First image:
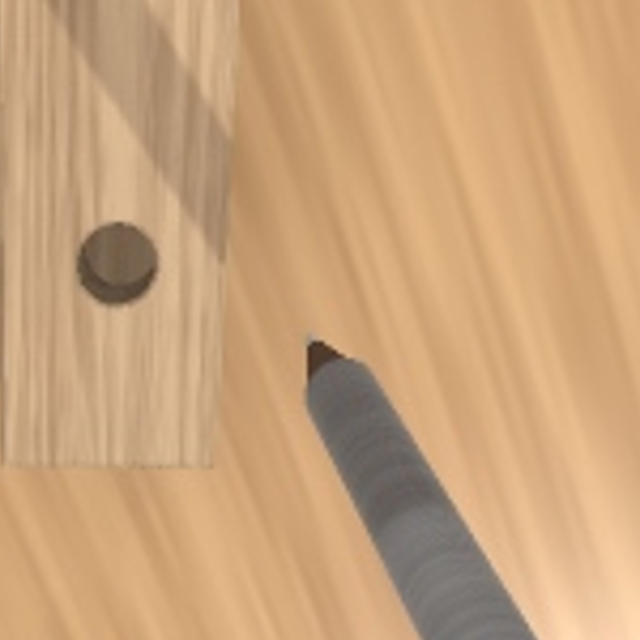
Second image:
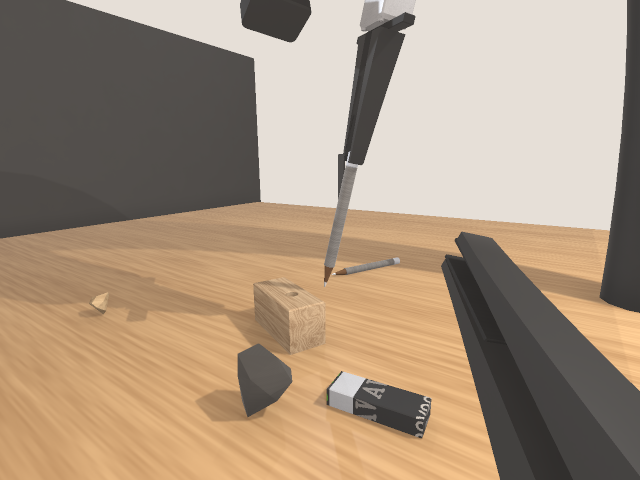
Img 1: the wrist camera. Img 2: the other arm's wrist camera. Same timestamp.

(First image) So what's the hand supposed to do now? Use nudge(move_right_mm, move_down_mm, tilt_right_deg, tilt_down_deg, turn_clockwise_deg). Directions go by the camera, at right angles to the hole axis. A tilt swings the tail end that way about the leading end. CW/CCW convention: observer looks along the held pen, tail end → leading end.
nudge(-30.8, -9.7, -8, -10, 0)
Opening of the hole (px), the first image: (116, 264)
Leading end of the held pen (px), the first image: (309, 336)
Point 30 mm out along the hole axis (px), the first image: (106, 295)
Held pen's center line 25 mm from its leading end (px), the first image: (343, 399)
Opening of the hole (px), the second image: (291, 293)
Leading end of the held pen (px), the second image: (324, 286)
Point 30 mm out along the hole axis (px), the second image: (290, 263)
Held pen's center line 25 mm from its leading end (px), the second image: (329, 263)
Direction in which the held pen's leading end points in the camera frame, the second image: [-0.20, 0.94, 0.29]
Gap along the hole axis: 4.1 mm
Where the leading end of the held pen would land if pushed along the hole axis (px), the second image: (324, 290)
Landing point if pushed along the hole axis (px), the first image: (307, 332)
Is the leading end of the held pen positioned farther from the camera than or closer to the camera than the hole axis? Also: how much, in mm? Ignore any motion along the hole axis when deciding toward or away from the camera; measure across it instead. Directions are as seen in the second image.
5.8 mm farther
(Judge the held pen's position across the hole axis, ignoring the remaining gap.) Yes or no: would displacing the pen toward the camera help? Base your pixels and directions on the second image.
Yes
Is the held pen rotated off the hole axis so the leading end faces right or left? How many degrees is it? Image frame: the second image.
11.8 deg left
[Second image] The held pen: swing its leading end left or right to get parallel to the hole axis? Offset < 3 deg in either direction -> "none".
Right
